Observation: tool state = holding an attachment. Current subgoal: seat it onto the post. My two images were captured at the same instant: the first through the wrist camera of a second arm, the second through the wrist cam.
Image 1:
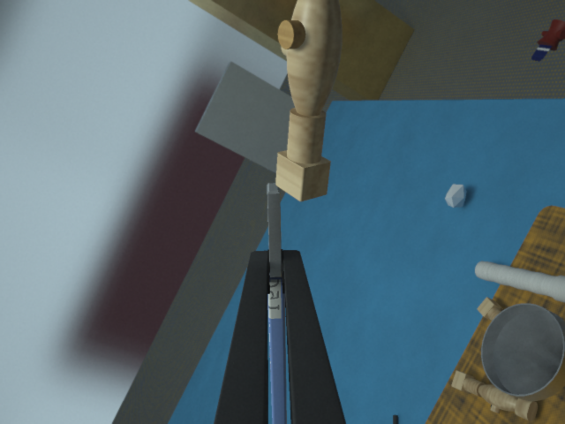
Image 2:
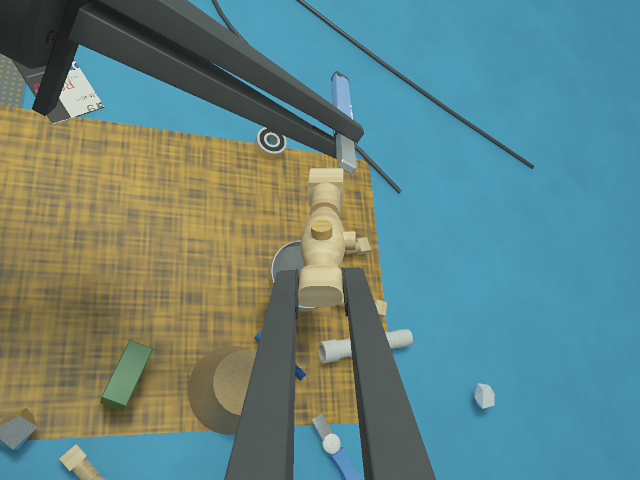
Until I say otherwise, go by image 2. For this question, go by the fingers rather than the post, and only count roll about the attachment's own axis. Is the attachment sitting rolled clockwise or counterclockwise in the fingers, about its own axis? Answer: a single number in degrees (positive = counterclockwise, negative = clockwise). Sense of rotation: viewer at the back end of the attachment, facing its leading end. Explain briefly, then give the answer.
Across its leading end, its midline runs from [309, 180] to [343, 179]
Square in the fingers, that would run from [309, 180] to [343, 179]
So it's rolled about 0°
Answer: 0
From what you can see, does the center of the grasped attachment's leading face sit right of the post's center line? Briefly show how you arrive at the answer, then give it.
Leading end at [326, 179], post at [347, 167]
Gap along the axis ≈ 0.7 mm
Pushed straight on, it lands at [326, 179]
Its miss has a component of 20.9 px left
Scale that way ≈ 2.55 px/mm
Offset = 20.9 / 2.55 = 8.2 mm
Answer: no
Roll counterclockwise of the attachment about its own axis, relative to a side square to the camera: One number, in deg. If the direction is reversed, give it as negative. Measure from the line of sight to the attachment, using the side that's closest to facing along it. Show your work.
Across its leading end, its midline runs from [309, 180] to [343, 179]
Square to the camera, that would run from [309, 178] to [343, 180]
So it's rolled about 5° counterclockwise
Answer: 5
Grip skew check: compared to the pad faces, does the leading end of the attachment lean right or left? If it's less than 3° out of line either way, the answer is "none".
right
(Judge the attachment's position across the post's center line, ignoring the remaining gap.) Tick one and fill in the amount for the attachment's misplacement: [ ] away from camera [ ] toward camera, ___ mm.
Away from camera, 4.4 mm
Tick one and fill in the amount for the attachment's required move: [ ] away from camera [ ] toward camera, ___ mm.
Toward camera, 4.4 mm
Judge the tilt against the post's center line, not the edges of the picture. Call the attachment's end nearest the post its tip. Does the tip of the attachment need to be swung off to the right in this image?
No.
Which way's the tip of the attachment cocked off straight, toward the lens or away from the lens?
Toward
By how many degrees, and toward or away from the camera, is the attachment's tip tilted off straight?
4 degrees, toward the camera.
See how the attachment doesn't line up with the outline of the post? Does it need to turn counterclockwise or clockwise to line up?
clockwise
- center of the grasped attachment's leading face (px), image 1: [300, 190]
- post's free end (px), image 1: [273, 186]
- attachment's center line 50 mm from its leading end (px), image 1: [317, 13]
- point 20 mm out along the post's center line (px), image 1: [272, 125]
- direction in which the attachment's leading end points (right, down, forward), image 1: [-0.07, 0.88, 0.48]
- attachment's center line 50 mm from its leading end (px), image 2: [322, 258]
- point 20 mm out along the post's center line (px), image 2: [349, 191]
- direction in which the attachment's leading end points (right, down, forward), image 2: [0.03, -0.59, 0.80]
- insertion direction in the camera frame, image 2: [0.00, -0.53, 0.85]
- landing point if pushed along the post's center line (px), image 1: [300, 192]
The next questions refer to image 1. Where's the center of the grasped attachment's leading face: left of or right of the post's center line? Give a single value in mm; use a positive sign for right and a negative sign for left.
8.4
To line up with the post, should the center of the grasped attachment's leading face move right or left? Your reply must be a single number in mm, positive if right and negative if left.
-8.4
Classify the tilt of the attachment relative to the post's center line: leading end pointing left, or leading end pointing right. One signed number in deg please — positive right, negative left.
-5
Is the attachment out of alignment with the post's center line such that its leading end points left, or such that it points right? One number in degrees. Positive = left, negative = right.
5
